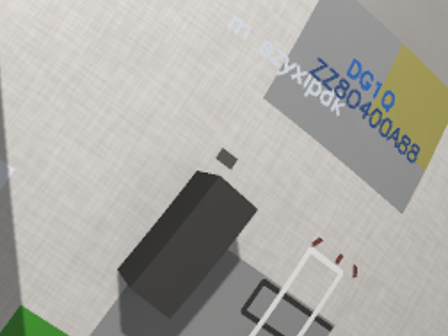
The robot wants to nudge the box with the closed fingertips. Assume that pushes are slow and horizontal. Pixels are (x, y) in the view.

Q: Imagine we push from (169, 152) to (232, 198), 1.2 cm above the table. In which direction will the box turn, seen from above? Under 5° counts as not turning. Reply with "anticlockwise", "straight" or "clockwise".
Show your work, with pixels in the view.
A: In the view, it goes mostly right.
The center of mass is at (185, 241). Projected to the push's height, it's at (181, 239).
The push's line passes above the center of mass.
Pushing right, above the center of mass, turns it clockwise.
Answer: clockwise
